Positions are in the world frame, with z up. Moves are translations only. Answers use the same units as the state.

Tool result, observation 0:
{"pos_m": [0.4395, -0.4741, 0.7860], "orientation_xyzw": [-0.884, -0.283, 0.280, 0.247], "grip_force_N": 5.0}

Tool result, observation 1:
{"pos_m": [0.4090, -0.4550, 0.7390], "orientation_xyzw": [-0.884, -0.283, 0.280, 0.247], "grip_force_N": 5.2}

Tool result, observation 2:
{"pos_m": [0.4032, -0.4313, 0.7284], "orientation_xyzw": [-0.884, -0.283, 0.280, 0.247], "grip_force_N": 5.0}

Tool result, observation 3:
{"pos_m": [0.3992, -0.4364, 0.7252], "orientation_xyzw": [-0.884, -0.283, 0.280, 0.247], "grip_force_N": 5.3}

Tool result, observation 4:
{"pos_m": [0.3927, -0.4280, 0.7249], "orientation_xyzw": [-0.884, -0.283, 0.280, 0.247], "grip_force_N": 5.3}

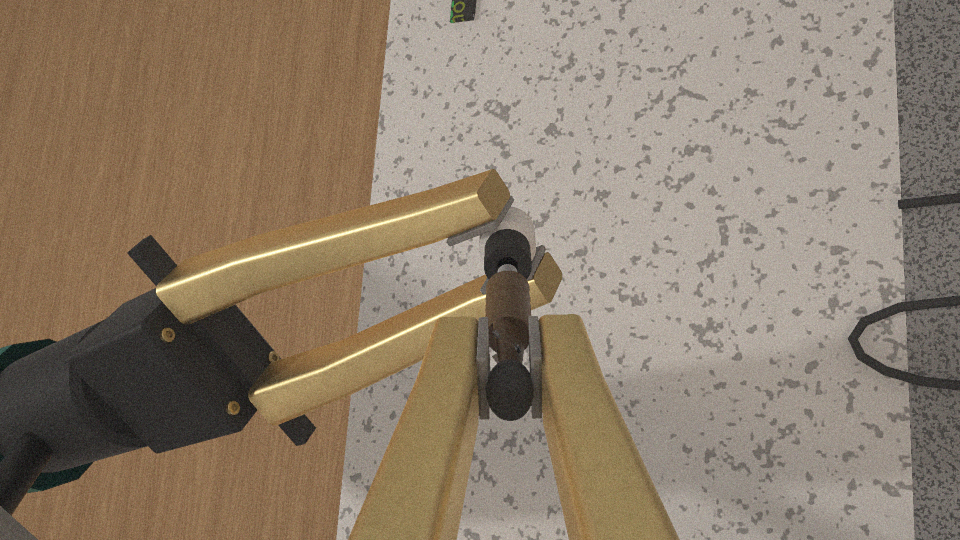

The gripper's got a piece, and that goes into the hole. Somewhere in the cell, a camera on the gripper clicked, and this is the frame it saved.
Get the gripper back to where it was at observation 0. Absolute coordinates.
[0.4395, -0.4741, 0.7860]
